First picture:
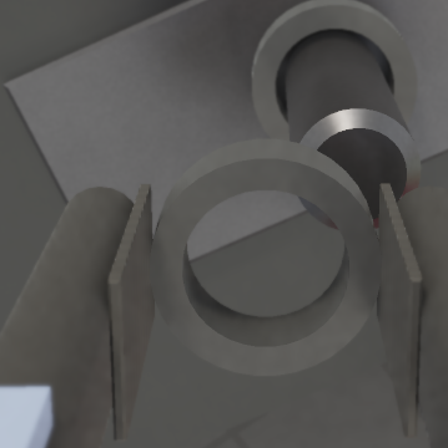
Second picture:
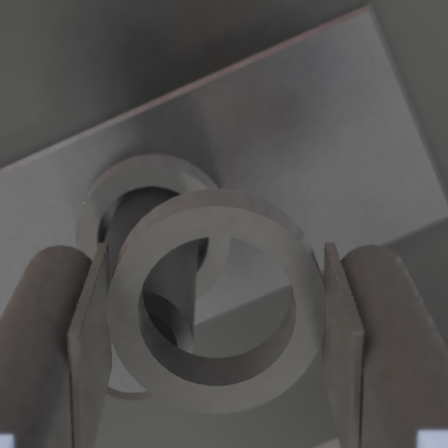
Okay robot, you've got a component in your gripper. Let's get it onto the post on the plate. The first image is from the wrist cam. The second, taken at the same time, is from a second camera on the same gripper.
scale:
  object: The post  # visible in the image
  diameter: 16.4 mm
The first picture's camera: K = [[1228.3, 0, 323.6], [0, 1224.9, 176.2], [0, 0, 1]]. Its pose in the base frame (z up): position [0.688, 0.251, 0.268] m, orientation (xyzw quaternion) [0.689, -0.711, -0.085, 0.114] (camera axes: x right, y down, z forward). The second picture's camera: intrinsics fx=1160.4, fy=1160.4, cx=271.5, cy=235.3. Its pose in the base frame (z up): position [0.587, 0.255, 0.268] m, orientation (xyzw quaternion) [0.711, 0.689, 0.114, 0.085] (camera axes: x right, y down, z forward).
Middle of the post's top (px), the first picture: (357, 175)
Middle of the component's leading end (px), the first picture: (266, 243)
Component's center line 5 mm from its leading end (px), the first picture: (266, 257)
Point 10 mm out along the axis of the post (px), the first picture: (364, 199)
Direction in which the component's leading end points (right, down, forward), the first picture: [-0.05, -0.28, 0.96]
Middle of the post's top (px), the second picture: (132, 350)
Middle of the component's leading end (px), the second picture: (217, 288)
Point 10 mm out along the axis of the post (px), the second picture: (126, 380)
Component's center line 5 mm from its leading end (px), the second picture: (217, 300)
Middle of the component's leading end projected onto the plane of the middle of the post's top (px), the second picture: (217, 288)
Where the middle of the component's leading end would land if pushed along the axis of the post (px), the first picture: (266, 243)
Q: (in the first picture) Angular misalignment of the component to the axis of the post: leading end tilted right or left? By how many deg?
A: 0°
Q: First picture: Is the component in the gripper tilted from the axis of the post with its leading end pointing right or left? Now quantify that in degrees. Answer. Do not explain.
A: 0°
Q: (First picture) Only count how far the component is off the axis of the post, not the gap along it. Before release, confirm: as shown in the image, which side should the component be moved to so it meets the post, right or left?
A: Right
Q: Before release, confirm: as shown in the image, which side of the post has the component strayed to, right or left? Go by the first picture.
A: Left
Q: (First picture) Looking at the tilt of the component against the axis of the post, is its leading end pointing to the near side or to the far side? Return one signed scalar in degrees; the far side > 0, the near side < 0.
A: 0
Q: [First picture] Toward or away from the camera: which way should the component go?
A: Toward the camera
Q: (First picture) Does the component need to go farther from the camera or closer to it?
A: Closer to the camera, by 7.5 mm.
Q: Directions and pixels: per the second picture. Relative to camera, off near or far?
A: Near
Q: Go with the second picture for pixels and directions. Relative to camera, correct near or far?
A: Far
